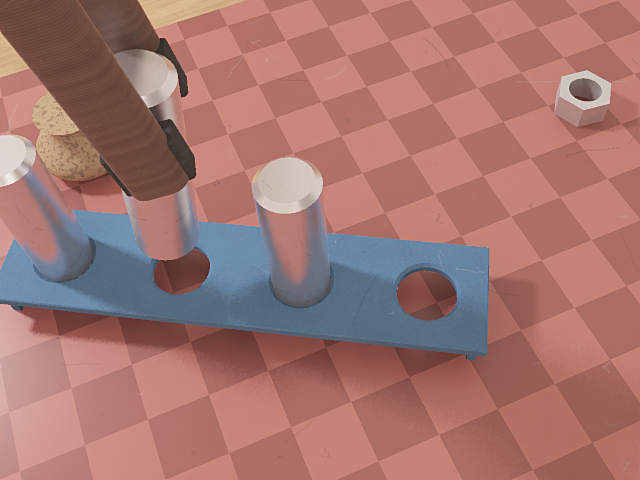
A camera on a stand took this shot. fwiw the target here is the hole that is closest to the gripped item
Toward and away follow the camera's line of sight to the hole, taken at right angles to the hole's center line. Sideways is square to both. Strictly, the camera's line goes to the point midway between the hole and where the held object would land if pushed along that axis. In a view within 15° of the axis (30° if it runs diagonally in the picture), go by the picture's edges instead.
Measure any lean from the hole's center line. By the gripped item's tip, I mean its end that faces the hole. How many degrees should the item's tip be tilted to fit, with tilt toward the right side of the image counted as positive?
6°
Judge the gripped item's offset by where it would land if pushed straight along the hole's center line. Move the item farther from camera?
Yes
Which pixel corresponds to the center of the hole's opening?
(180, 267)
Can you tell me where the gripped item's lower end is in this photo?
(168, 236)
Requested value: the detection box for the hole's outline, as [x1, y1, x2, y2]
[151, 242, 209, 292]
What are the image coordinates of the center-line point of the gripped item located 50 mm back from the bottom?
(145, 129)
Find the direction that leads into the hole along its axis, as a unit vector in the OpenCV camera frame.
[0.05, 0.54, 0.84]
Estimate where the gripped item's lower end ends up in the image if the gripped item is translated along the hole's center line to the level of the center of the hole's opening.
(184, 275)
